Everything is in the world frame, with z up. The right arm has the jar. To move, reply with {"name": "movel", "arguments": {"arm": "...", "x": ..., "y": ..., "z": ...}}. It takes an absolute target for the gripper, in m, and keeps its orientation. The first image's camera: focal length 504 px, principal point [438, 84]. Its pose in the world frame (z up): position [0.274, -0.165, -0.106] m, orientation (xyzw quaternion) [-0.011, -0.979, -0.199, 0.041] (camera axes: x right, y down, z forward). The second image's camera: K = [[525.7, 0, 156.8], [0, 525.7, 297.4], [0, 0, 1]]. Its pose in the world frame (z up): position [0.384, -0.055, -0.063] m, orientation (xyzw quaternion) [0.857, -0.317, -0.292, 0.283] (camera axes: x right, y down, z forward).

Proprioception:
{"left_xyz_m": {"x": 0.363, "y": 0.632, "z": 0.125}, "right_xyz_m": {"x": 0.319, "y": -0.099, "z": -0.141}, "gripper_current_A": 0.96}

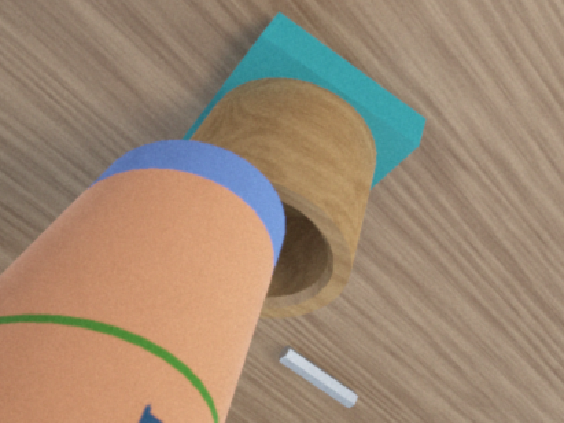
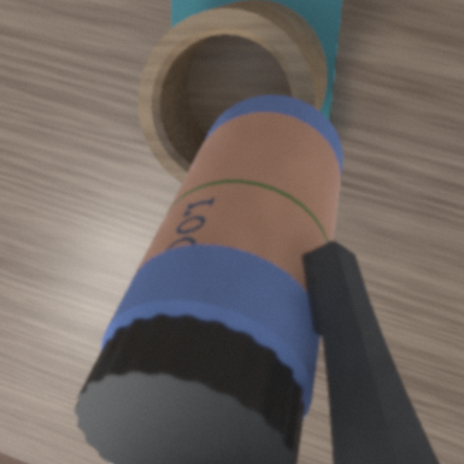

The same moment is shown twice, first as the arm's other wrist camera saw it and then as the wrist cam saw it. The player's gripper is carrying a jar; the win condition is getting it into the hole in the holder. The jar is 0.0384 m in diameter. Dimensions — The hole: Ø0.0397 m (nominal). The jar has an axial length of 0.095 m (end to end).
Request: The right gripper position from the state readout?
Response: {"x": 0.319, "y": -0.099, "z": -0.141}
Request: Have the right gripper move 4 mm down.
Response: {"name": "movel", "arguments": {"arm": "right", "x": 0.319, "y": -0.099, "z": -0.145}}
